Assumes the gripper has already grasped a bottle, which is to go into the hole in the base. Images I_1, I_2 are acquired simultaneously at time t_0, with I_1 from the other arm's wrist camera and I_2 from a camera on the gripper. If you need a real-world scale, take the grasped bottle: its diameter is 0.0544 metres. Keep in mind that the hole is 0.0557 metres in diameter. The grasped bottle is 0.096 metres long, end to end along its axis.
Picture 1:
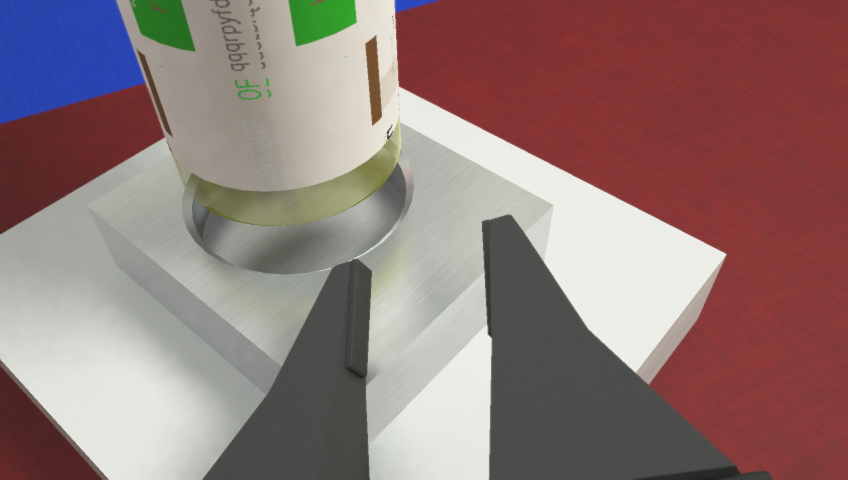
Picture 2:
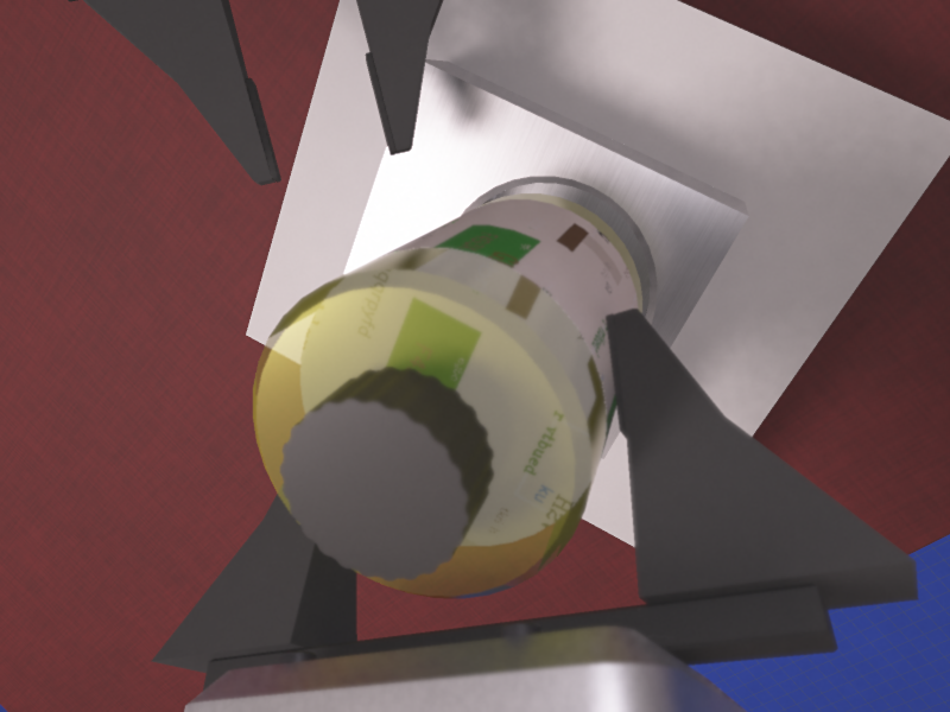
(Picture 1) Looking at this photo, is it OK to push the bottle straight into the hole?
Yes. It's lined up and straight, so guide it straight in.
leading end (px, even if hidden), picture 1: (291, 152)
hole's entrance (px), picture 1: (299, 187)
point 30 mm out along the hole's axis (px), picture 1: (280, 91)
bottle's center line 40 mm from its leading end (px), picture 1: (262, 4)
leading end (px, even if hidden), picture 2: (533, 301)
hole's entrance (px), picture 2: (542, 289)
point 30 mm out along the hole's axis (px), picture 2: (514, 322)
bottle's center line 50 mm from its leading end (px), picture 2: (474, 371)
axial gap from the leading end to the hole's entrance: 11.9 mm
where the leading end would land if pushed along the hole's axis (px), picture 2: (543, 289)
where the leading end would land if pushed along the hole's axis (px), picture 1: (298, 187)
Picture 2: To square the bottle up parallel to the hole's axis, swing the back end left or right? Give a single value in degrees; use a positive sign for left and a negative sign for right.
0
